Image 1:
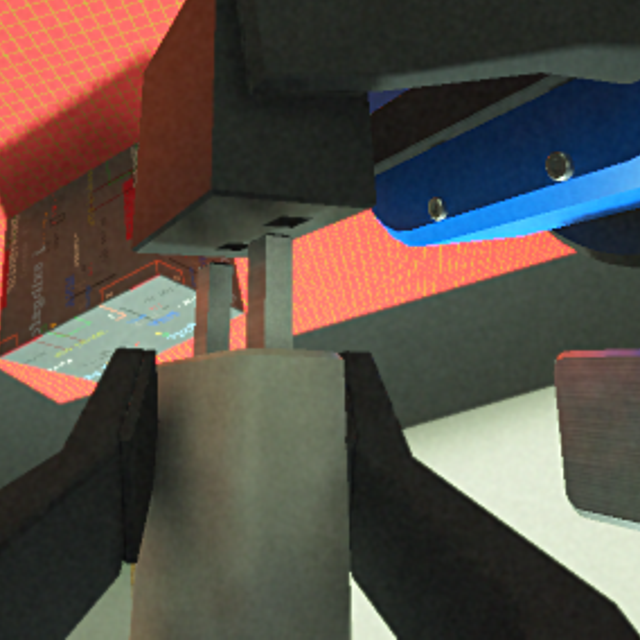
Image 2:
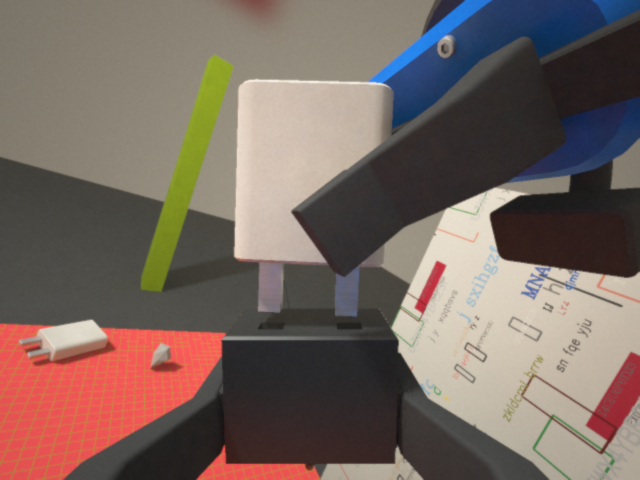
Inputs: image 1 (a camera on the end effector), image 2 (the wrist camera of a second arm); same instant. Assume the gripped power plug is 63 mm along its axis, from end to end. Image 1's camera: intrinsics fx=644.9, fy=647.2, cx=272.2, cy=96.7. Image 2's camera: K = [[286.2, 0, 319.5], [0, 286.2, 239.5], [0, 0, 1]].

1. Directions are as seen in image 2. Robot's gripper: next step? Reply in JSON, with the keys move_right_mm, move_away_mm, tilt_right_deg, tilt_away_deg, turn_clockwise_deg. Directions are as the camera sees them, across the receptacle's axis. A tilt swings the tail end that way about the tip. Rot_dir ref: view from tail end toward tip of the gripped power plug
{"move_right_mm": 0.8, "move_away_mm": -2.8, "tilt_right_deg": -2, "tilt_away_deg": -3, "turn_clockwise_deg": -2}
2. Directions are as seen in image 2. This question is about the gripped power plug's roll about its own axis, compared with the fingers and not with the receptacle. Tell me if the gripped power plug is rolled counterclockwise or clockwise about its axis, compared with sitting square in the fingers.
clockwise
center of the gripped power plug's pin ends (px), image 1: (240, 252)
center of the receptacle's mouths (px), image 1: (258, 235)
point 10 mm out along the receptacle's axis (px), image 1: (258, 302)
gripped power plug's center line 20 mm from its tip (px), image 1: (235, 393)
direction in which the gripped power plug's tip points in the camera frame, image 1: [0.01, -0.90, 0.43]
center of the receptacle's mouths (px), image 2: (310, 325)
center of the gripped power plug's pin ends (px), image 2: (307, 313)
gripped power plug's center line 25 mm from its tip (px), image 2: (311, 227)
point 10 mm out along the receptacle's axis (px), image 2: (310, 291)
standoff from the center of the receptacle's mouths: 3 mm
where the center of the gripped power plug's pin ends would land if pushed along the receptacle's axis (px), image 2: (307, 322)
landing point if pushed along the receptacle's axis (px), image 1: (240, 235)
